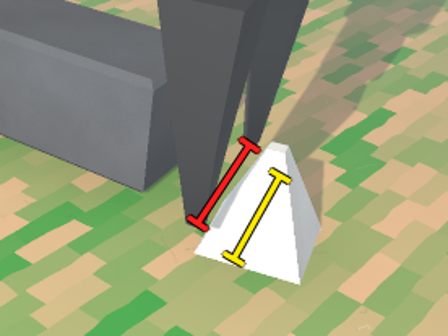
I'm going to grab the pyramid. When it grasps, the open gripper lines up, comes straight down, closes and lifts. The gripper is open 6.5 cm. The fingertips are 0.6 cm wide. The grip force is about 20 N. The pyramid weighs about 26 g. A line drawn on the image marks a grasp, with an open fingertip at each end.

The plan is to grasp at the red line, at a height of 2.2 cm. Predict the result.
The fingers miss it, and close on air.
